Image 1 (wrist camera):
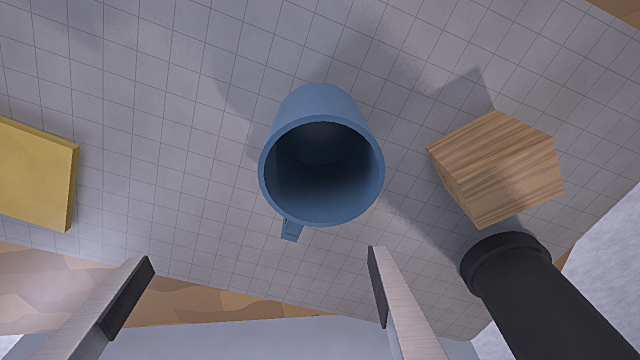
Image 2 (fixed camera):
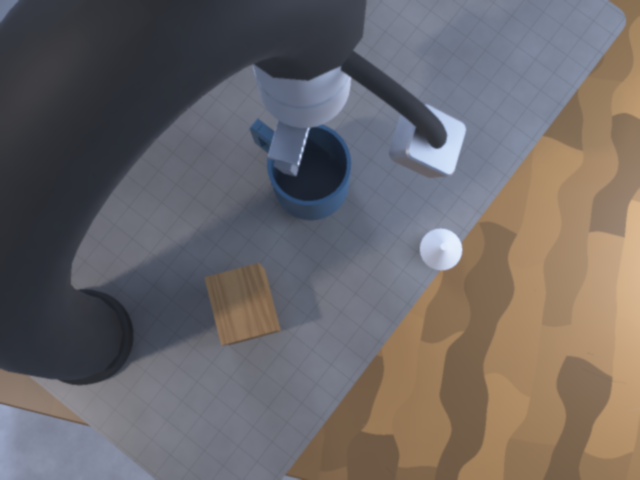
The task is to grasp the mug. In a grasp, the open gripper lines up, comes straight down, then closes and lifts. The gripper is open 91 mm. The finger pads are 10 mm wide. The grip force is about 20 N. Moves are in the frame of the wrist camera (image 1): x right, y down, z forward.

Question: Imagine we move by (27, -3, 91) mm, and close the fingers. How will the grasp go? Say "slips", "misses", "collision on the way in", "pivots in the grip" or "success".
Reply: success

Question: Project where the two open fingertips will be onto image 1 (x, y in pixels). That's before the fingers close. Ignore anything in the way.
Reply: (261, 223) and (383, 218)

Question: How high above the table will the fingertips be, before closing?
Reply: 62 mm

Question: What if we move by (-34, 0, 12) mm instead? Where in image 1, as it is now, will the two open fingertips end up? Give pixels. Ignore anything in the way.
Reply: (94, 256) and (290, 247)

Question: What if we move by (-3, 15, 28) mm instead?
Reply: (178, 275) and (352, 268)

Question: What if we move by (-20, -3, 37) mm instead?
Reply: (156, 239) and (321, 232)

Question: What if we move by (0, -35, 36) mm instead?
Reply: (190, 181) and (356, 174)

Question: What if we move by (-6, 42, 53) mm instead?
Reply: (193, 307) and (343, 300)

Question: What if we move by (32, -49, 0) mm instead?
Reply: (227, 146) and (443, 137)

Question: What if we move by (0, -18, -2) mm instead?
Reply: (149, 222) and (368, 212)

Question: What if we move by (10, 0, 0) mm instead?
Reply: (176, 264) and (392, 254)
